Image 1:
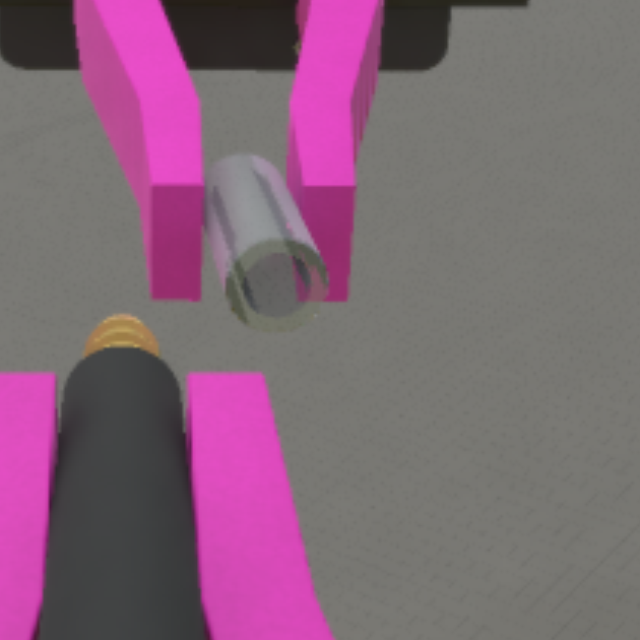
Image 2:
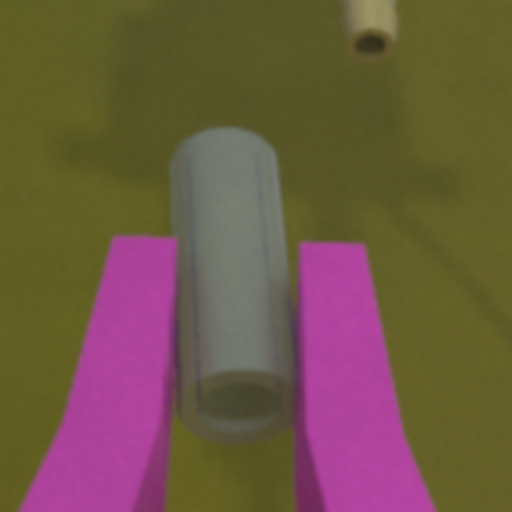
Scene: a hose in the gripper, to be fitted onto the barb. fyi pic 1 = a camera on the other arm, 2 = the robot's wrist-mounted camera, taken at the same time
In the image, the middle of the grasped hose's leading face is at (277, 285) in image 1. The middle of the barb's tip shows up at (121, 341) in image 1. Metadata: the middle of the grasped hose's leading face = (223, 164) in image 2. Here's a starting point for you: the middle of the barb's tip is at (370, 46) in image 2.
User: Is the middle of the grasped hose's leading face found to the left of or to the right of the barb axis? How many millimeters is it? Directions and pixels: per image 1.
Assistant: right, 18.8 mm
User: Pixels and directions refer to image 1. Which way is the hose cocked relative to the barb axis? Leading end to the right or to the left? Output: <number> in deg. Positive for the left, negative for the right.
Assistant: -2.5
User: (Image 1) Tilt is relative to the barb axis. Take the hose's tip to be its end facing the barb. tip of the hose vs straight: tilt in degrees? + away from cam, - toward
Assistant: +4.6°
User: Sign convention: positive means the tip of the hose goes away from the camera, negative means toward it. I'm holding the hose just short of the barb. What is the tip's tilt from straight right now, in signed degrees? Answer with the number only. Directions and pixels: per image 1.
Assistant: 4.6
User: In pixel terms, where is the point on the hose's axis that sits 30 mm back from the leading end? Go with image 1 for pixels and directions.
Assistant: (246, 208)
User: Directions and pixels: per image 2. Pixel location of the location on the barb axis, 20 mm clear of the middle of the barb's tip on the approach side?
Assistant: (380, 160)
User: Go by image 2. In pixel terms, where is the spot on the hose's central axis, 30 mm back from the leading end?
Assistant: (237, 367)
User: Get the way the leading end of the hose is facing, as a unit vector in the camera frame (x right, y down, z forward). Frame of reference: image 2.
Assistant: [-0.05, -0.67, 0.74]
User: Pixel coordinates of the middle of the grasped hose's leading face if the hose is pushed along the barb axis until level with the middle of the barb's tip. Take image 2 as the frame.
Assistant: (225, 43)
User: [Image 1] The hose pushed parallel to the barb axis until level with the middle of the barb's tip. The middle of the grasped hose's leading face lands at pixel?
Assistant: (294, 341)
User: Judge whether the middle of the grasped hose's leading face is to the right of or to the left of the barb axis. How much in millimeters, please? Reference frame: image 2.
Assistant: left, 18.9 mm
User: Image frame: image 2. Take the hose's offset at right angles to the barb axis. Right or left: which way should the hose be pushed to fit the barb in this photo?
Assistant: It should be pushed to the right.
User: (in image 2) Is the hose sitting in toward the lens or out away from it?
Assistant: in
